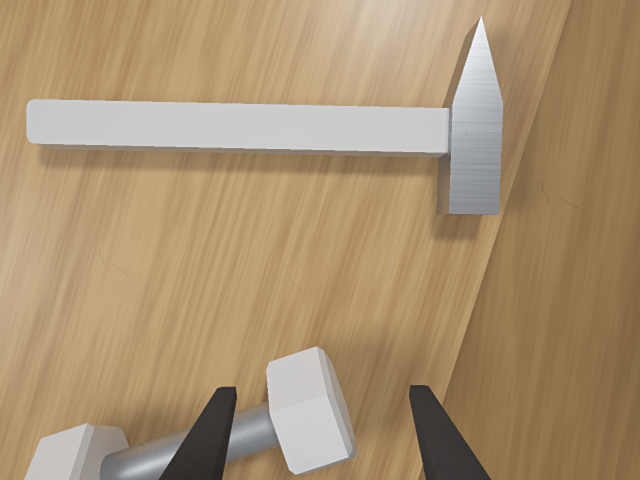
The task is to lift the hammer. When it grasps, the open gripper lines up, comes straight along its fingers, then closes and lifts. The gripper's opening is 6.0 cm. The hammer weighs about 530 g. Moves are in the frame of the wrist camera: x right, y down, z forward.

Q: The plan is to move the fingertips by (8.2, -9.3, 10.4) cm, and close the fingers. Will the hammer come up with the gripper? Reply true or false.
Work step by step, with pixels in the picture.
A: Open fingertips: (412, 169) and (517, 168)
Their height above the table: 1.1 cm
Way in: clear.
The fingers overlap it by 2.0 cm from their tips.
Width at the pads: 2.6 cm
Once gripped, the pads press on it head-on.
Weight: about 530 g
Center of mass: (439, 138)
The pads can hold that.
Answer: true
